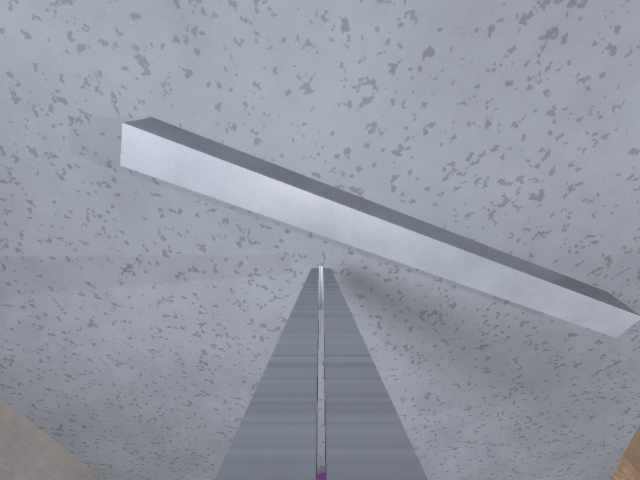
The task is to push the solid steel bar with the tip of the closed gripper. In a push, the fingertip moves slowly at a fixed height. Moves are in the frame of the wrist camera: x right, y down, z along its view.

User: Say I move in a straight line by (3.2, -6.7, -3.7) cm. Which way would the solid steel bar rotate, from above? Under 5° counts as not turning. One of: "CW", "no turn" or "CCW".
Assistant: CW

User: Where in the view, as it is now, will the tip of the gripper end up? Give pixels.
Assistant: (403, 118)

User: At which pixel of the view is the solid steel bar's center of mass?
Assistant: (412, 241)
